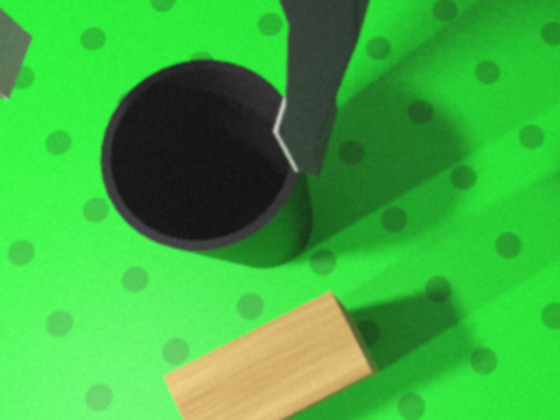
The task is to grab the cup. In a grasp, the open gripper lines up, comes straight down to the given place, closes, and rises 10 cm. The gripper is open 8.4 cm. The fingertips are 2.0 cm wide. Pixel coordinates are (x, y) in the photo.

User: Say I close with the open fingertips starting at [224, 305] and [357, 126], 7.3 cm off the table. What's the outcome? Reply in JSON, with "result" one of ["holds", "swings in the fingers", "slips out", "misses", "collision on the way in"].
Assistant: {"result": "slips out"}
